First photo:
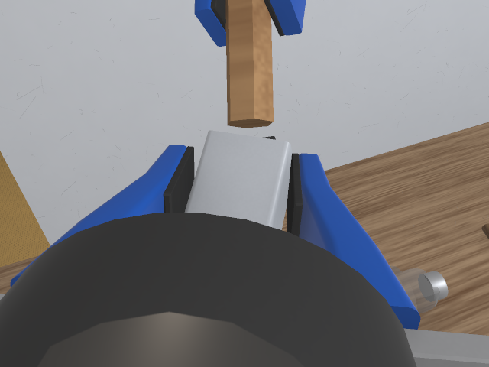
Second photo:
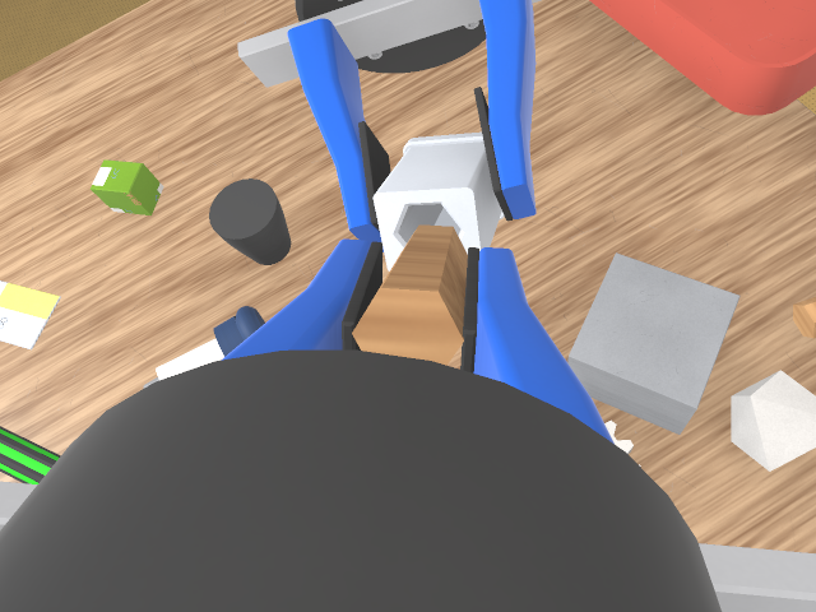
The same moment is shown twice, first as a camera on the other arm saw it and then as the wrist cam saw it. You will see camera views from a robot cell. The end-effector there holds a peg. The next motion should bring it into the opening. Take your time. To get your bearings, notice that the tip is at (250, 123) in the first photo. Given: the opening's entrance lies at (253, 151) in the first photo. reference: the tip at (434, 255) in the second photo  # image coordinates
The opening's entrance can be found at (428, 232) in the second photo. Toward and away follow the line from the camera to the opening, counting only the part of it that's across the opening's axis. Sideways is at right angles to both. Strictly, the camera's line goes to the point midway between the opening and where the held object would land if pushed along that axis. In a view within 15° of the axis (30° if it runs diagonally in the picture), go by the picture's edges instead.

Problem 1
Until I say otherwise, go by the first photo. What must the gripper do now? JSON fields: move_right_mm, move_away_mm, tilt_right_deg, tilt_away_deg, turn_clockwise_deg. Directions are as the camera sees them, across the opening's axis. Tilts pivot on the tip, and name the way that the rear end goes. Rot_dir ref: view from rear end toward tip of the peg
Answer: {"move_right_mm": 3.6, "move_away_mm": -2.2, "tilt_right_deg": 15, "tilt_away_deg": 14, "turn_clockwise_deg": -9}

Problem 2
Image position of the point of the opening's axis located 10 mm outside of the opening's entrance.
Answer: (260, 125)

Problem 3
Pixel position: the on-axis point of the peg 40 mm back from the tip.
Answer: (247, 13)

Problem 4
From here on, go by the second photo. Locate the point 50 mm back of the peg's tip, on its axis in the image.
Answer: (418, 303)

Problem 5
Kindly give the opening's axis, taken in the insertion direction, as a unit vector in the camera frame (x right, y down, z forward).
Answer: [0.25, -0.51, 0.82]

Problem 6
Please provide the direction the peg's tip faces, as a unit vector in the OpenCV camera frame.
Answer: [0.09, -0.23, 0.97]

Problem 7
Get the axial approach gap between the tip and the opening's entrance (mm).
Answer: 10.6 mm

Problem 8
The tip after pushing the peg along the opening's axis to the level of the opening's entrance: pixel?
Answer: (443, 236)

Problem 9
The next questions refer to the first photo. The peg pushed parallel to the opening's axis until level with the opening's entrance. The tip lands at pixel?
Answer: (243, 150)

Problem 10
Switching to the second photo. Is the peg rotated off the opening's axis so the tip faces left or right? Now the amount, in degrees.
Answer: left, 1°

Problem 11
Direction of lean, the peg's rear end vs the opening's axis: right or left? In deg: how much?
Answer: right, 1°

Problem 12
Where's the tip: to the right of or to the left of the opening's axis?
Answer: right

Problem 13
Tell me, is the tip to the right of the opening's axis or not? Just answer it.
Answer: yes
